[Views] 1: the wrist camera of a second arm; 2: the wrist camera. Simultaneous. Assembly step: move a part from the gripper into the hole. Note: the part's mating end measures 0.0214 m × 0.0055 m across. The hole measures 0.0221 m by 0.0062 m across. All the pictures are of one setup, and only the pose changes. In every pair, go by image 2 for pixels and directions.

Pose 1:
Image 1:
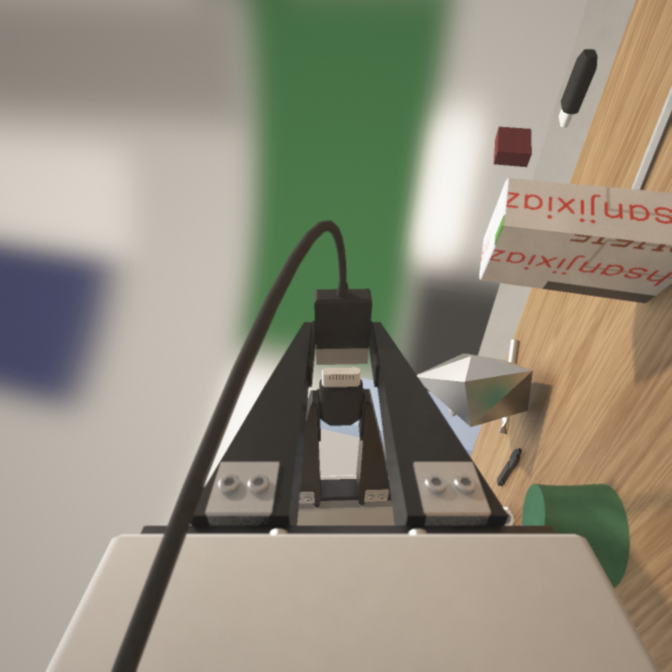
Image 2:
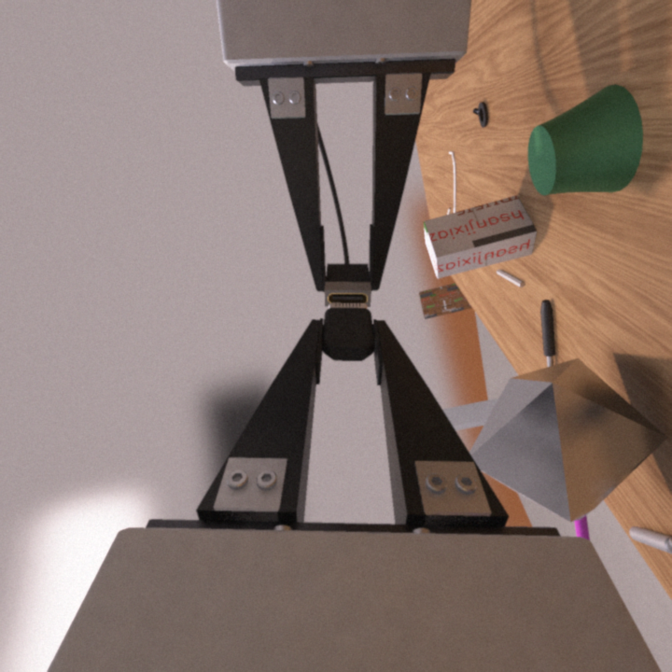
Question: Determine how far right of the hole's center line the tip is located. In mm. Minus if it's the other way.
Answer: 0.0

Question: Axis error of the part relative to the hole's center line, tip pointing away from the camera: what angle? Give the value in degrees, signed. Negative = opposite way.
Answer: 0.0

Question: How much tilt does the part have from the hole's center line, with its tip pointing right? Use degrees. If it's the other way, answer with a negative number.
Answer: 0.0

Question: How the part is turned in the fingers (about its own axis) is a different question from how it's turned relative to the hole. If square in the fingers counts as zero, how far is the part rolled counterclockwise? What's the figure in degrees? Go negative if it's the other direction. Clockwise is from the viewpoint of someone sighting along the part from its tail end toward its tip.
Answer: 0.0

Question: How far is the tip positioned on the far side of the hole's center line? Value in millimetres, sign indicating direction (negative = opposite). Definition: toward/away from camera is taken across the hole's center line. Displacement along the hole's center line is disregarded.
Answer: 0.0
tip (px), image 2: x=347, y=307
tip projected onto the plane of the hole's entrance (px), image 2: x=347, y=298

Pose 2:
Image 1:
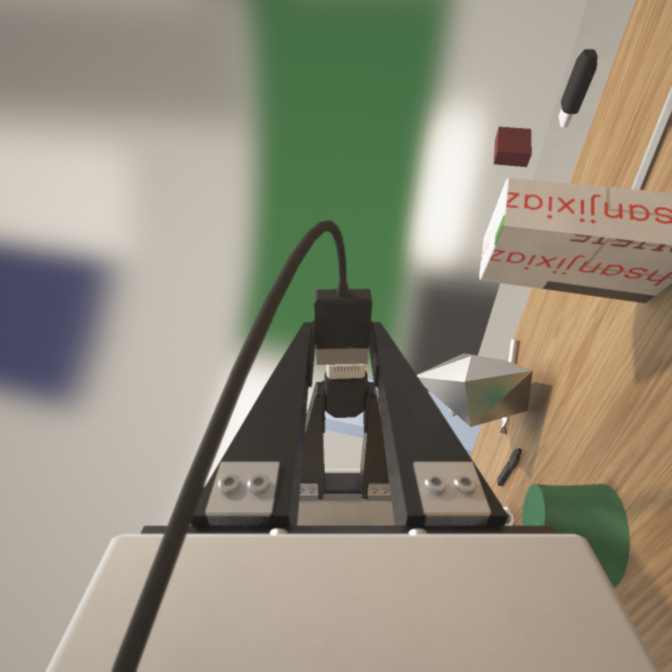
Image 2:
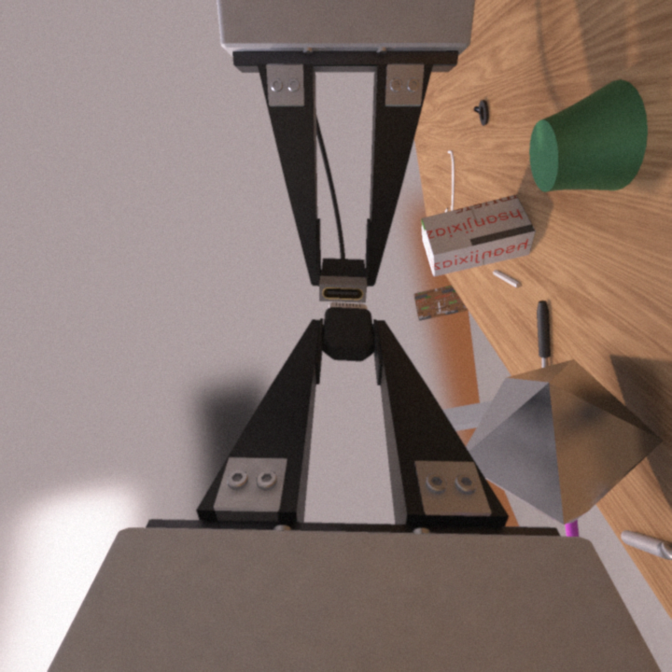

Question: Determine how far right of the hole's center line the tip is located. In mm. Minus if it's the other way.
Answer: 2.8

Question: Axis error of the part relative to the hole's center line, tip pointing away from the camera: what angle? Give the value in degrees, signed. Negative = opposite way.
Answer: 0.0

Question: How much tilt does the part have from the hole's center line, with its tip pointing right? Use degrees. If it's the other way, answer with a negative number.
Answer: 0.0

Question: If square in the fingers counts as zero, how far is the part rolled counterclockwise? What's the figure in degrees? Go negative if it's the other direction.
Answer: -2.7

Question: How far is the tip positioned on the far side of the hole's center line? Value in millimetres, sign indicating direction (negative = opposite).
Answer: 4.4
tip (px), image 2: x=347, y=307
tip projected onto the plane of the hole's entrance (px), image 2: x=347, y=300

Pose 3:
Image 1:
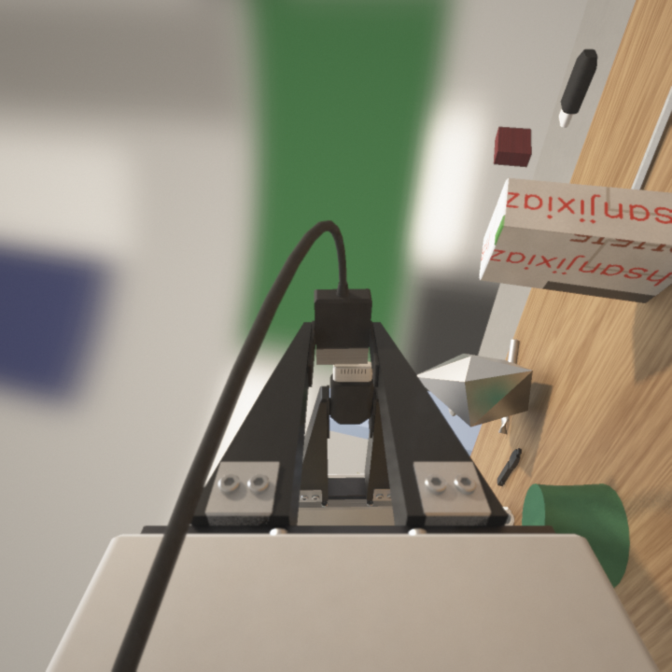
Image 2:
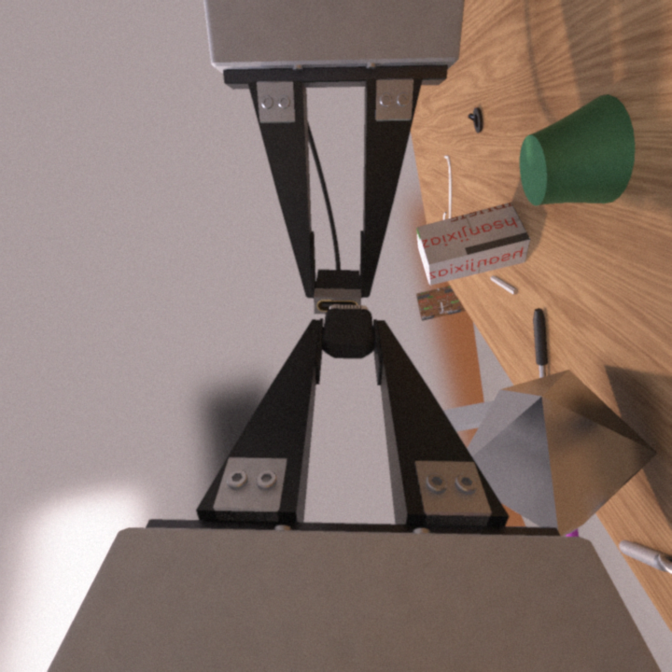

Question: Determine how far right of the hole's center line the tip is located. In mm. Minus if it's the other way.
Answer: 6.4

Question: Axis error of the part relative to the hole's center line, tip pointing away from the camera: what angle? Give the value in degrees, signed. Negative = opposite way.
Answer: 3.4

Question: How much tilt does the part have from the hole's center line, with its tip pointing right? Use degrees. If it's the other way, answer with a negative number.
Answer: 1.0

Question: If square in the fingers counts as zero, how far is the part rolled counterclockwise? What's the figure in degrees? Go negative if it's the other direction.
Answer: 0.0

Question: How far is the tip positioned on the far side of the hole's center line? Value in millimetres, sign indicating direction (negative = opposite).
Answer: -0.6
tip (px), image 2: x=348, y=309
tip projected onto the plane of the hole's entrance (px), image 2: x=348, y=305

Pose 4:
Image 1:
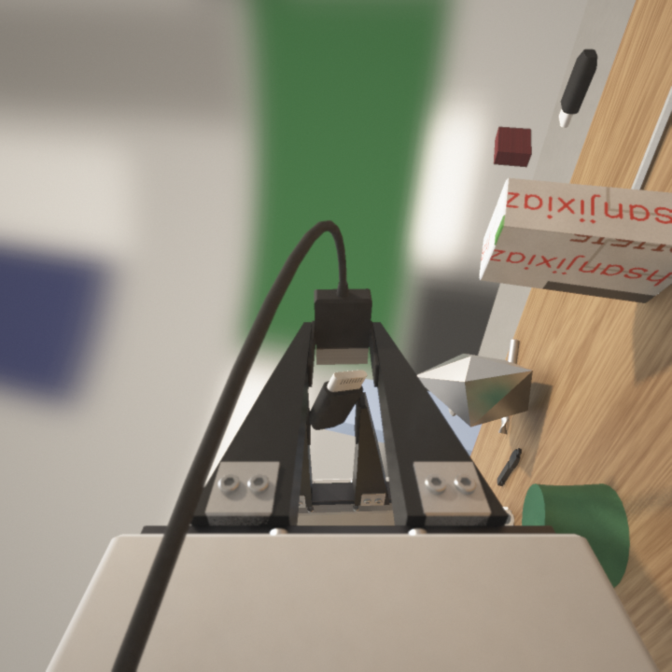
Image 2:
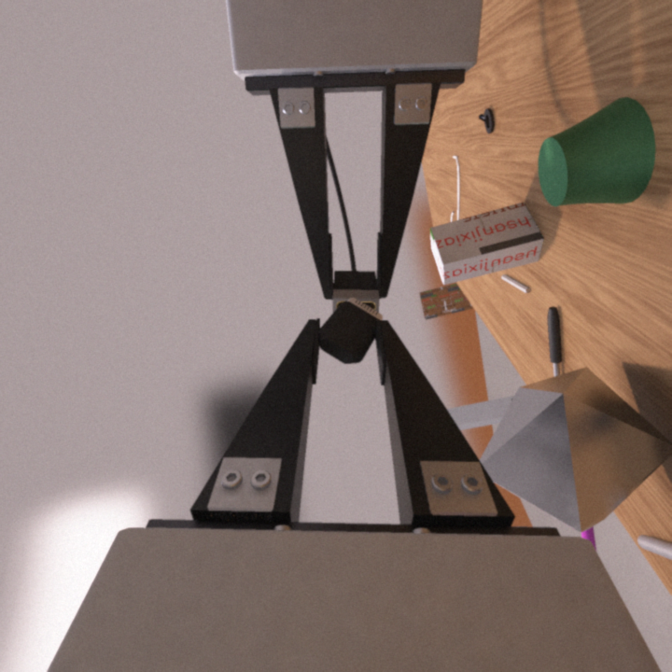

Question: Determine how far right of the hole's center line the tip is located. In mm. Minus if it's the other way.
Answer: 5.4

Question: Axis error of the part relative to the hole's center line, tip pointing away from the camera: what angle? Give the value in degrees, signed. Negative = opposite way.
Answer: 3.4

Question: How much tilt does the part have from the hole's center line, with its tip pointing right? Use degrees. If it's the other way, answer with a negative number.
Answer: 19.9

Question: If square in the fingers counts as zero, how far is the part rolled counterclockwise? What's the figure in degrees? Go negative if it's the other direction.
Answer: -23.7

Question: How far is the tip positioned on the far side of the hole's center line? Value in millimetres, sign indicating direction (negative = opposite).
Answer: -3.1
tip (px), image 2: x=365, y=309
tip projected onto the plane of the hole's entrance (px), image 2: x=364, y=301

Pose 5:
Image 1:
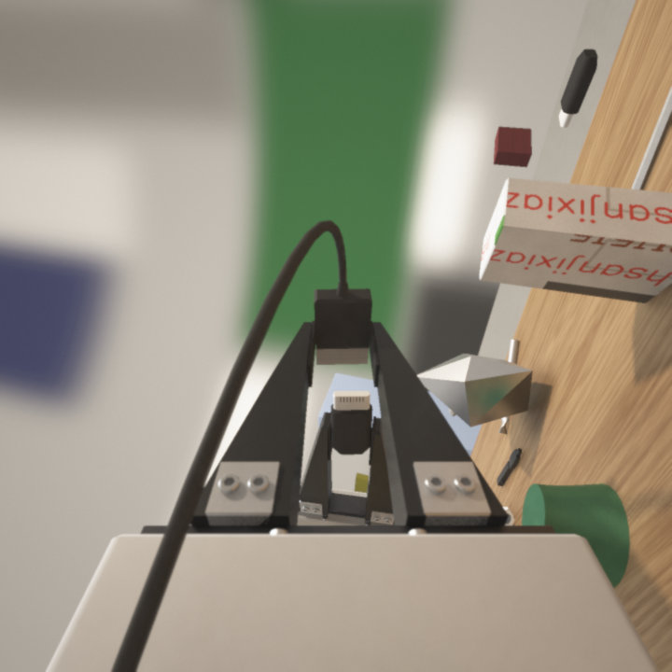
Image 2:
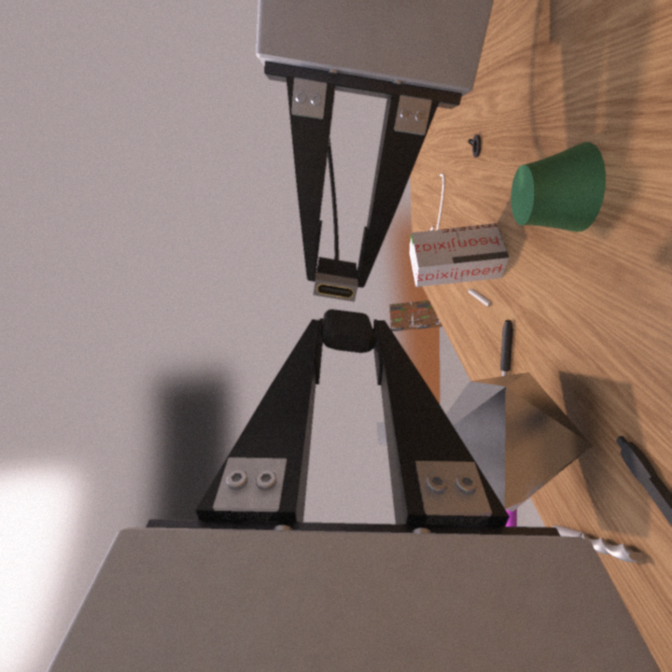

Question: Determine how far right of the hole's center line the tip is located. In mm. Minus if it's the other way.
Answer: 6.3

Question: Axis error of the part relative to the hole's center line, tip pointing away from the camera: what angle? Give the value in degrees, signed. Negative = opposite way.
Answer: 12.2

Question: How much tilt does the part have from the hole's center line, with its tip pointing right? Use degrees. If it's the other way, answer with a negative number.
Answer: -2.3

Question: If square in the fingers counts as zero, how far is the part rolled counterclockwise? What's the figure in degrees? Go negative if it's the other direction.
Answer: -7.3

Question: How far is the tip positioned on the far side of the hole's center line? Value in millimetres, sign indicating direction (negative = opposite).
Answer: 0.8
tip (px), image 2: x=345, y=315
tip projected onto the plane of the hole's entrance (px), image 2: x=345, y=292

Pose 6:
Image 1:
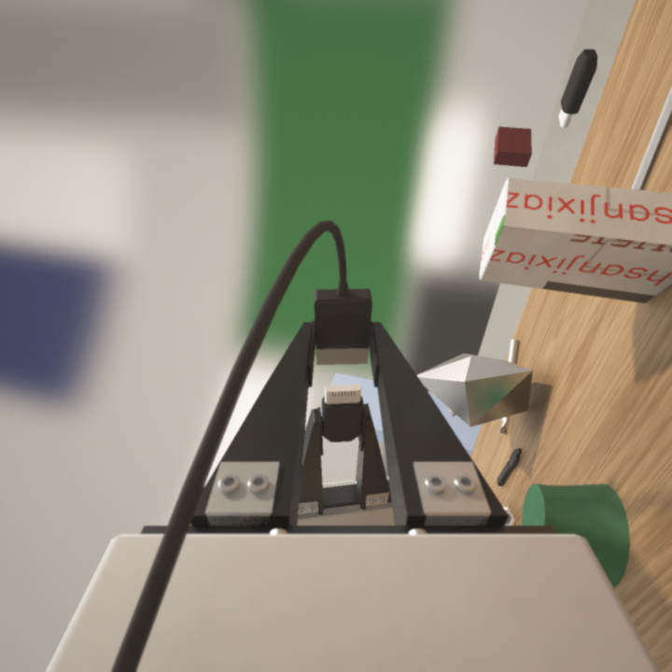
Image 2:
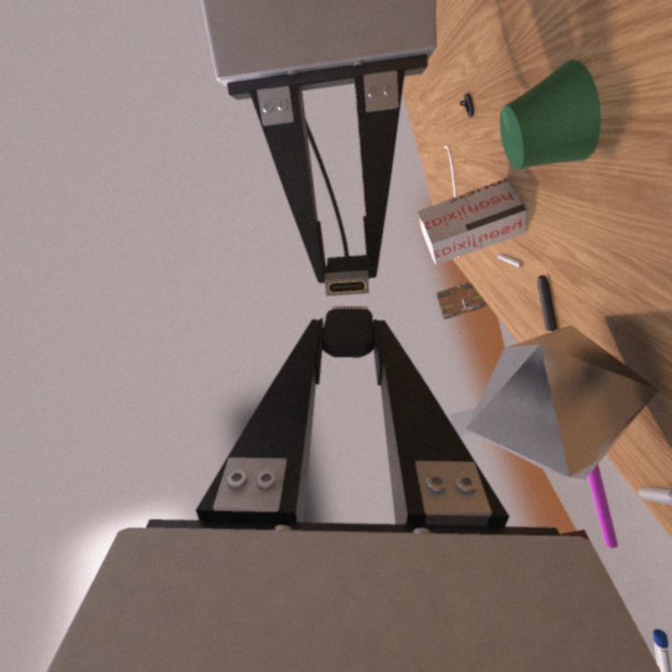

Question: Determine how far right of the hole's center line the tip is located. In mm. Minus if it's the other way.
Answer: 1.6

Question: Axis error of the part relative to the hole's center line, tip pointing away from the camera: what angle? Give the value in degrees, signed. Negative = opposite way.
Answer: 3.8

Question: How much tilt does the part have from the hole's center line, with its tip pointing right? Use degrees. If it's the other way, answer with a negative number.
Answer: 1.5

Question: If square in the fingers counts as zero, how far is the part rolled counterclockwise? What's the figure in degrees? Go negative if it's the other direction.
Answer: 1.8

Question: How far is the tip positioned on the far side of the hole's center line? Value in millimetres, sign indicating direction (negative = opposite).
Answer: 2.1
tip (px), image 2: x=349, y=310
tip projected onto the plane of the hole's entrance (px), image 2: x=349, y=290
